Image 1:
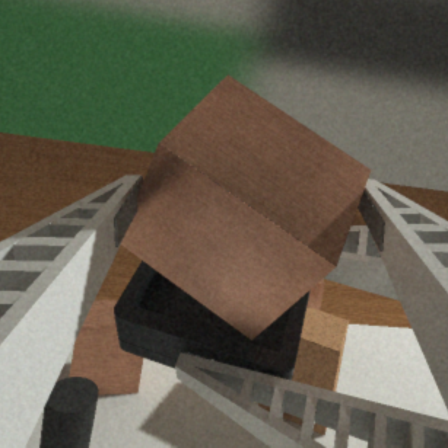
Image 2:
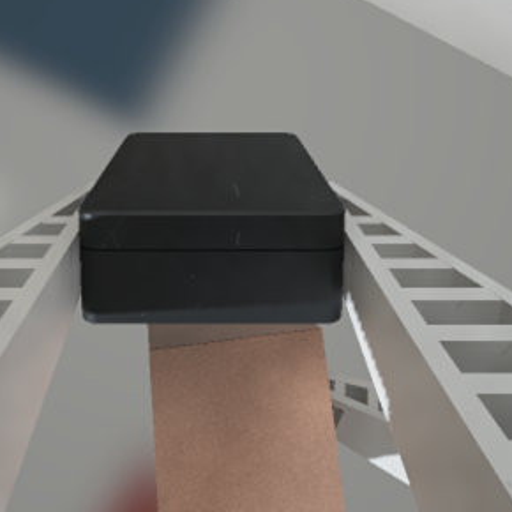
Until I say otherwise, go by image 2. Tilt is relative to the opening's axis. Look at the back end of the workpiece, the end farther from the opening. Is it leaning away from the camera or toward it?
Toward it
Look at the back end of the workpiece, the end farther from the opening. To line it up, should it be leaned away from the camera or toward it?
Away
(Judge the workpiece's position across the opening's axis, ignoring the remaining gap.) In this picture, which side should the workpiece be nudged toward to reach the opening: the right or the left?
It should be nudged toward the left.
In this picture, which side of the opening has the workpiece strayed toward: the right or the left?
It has strayed toward the right.
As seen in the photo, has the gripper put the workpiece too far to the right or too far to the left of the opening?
It has put it too far to the right.
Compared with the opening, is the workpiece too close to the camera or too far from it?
Too far
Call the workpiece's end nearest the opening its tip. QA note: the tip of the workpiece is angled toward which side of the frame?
Left
